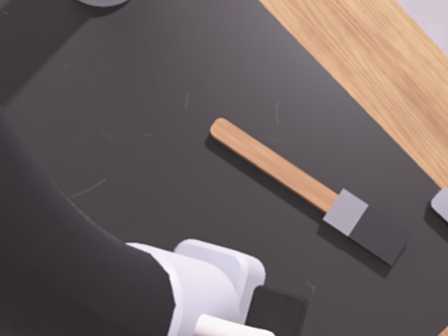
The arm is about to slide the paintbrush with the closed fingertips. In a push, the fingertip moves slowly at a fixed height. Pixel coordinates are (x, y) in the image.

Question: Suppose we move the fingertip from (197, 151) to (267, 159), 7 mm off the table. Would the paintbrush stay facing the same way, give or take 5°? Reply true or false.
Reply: false
